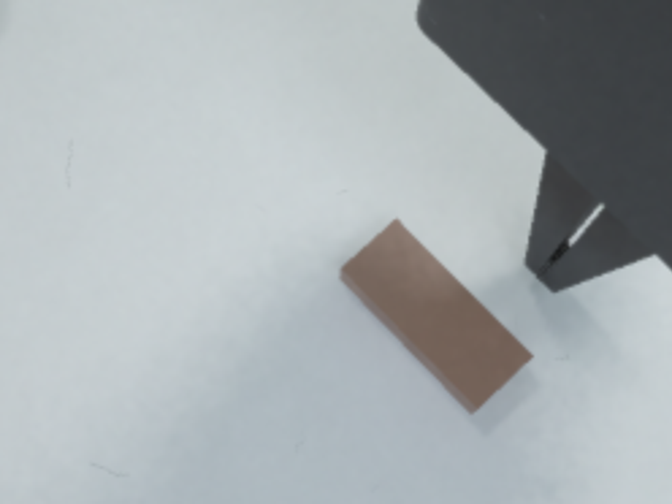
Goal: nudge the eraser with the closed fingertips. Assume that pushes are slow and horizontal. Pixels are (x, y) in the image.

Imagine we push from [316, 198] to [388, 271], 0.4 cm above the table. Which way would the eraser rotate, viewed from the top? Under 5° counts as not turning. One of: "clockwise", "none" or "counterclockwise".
none
